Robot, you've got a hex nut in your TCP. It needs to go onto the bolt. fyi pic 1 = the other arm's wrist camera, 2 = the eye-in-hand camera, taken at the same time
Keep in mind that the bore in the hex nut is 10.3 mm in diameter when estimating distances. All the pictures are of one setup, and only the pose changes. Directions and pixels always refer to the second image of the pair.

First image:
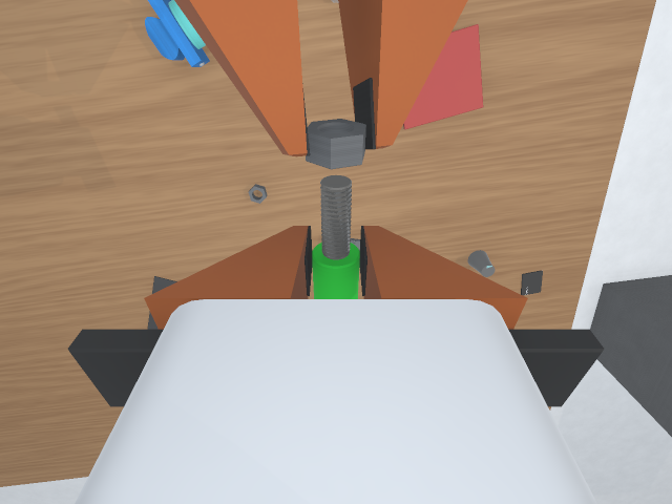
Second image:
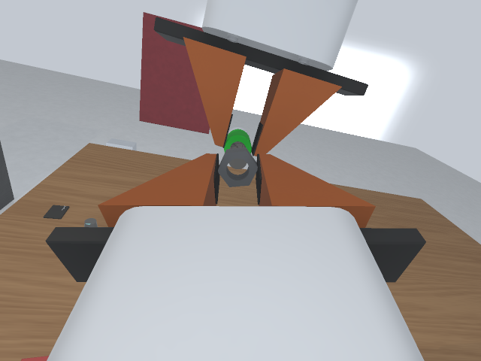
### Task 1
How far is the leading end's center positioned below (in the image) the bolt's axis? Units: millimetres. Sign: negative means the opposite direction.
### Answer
0.0
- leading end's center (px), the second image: [237, 164]

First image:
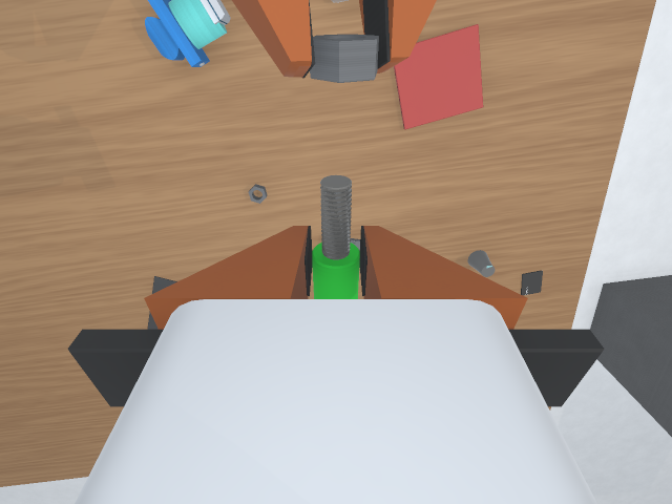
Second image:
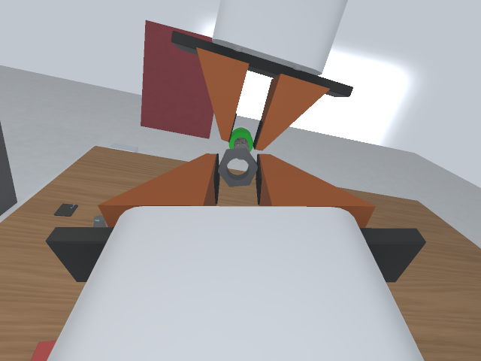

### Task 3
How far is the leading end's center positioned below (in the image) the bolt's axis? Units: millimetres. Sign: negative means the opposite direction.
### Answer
0.1
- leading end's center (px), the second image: [237, 164]

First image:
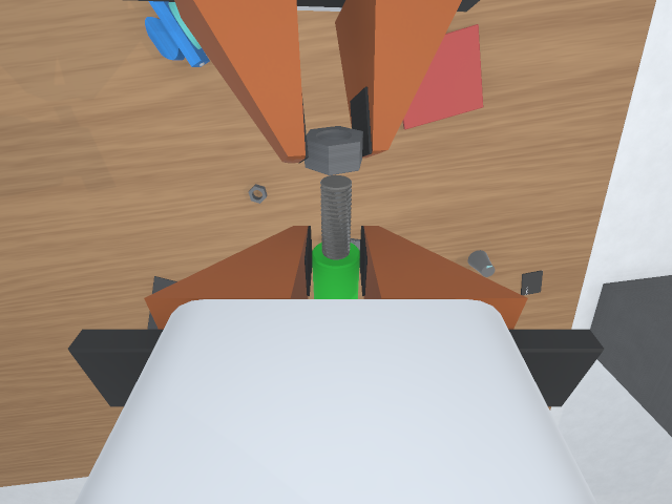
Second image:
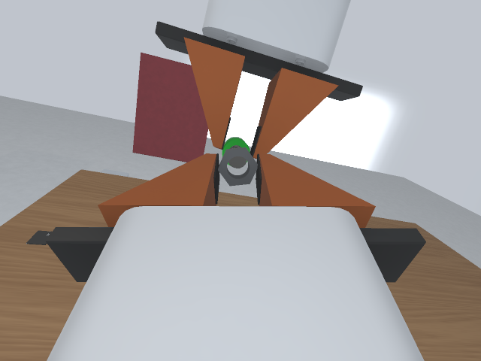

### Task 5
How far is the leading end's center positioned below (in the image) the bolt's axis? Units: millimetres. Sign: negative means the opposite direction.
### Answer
2.2
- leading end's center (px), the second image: [237, 164]

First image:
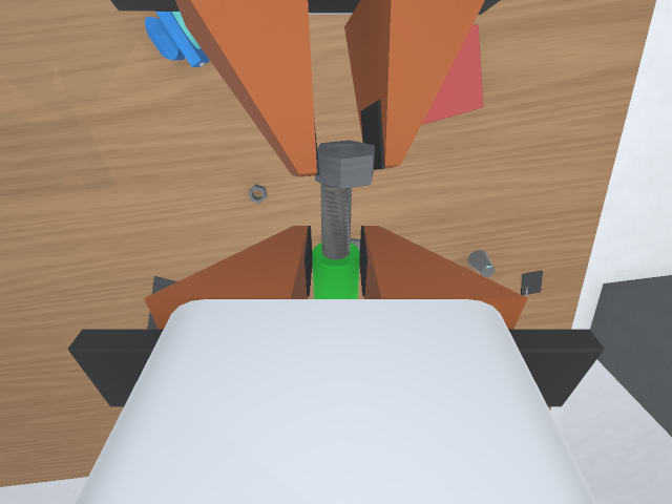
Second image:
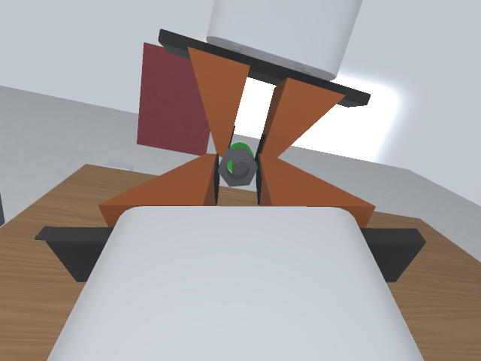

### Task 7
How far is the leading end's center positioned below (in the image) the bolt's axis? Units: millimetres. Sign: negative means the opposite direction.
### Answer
-3.1
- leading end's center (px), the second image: [237, 164]

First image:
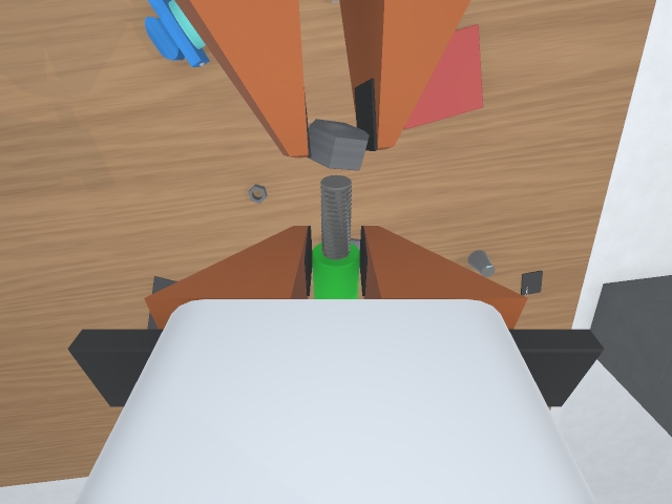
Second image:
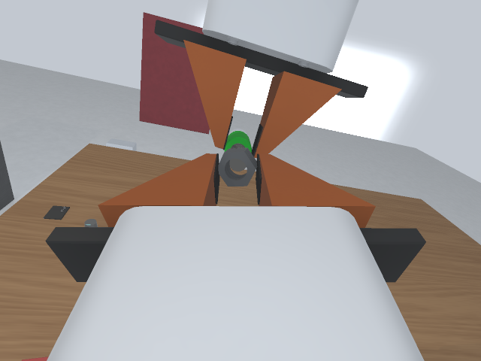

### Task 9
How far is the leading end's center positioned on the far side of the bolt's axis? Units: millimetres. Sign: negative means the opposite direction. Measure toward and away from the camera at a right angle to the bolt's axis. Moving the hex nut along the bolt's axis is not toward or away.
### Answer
-1.1
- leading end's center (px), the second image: [239, 164]

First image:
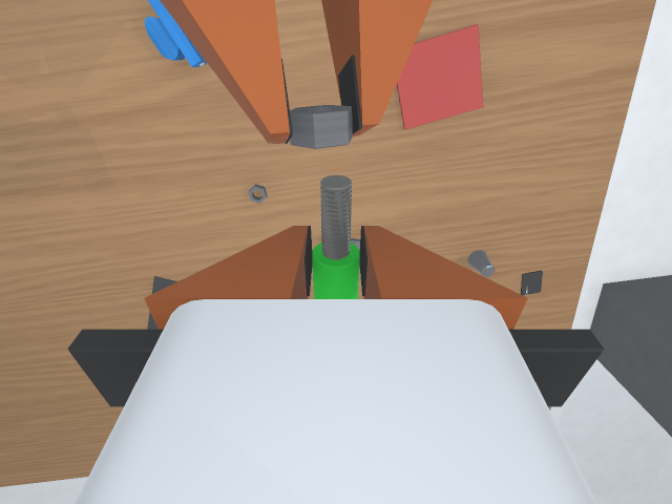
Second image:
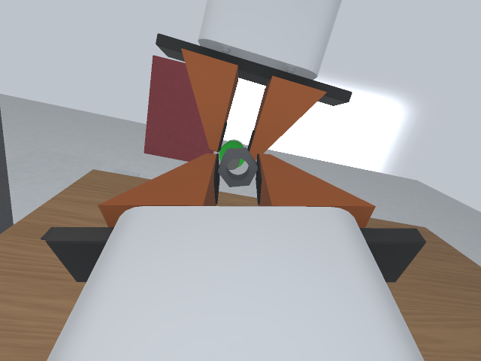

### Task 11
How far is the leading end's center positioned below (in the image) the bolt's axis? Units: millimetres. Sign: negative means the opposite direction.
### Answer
0.0
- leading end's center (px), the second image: [237, 164]
